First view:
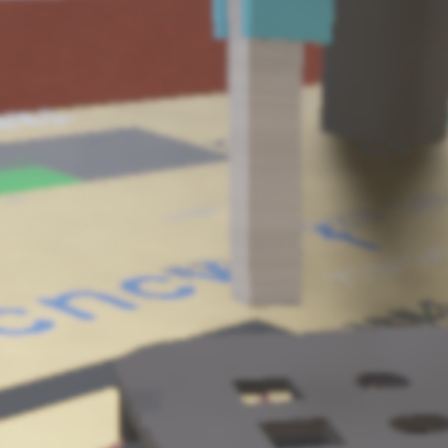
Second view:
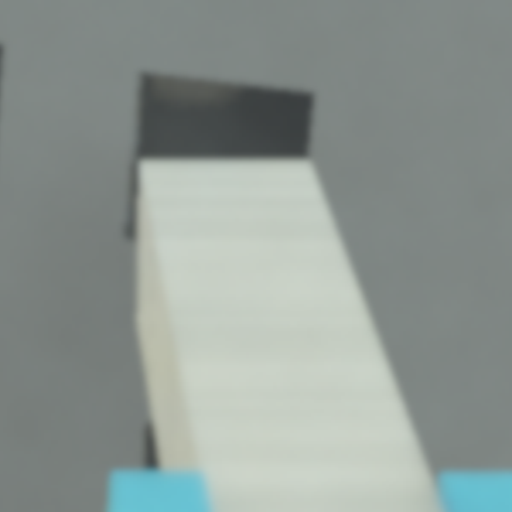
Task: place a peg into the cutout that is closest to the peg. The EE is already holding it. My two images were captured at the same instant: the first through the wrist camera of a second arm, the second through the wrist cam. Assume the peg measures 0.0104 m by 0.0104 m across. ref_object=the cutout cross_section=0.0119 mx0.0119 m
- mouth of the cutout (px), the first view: [267, 389]
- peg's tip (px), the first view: [265, 303]
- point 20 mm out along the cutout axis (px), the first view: [272, 293]
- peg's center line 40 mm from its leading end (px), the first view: [265, 92]
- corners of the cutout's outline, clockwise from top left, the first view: [229, 380], [288, 376], [306, 398], [246, 402]
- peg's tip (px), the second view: [222, 239]
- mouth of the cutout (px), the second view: [218, 166]
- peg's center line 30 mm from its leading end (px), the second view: [272, 432]
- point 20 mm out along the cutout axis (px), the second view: [188, 258]
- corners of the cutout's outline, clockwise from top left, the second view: [138, 71], [314, 92], [297, 261], [123, 238]
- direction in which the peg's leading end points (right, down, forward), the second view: [0.01, -0.20, 0.98]
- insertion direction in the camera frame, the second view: [0.18, -0.18, 0.97]
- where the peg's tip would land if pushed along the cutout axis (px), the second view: [245, 161]
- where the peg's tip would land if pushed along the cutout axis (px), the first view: [262, 386]

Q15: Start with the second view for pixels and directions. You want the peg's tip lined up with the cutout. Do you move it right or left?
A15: left

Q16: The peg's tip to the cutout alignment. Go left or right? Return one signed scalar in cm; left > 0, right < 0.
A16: +0.16

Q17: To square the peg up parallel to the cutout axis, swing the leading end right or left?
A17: right

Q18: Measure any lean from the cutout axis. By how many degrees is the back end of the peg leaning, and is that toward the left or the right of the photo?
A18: 10°, toward the right.

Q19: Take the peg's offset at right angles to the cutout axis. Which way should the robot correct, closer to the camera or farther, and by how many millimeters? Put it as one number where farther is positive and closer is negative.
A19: +0.9 mm

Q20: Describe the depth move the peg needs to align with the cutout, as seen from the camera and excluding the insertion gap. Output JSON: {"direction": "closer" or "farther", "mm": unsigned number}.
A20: {"direction": "farther", "mm": 0.9}

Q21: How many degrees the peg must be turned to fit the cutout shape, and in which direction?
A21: 4° clockwise

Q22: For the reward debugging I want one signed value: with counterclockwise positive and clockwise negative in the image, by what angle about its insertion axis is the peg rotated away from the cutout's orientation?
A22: 4°

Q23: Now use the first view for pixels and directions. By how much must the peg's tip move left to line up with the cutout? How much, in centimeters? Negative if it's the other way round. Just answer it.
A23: -0.11

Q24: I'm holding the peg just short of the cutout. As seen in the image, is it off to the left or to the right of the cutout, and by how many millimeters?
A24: To the left, 1.1 mm

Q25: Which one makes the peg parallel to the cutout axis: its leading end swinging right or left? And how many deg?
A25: left, 3°

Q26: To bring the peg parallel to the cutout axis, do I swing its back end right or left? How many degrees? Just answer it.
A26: right, 3°

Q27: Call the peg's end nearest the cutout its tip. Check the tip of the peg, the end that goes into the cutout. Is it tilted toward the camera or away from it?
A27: Toward the camera
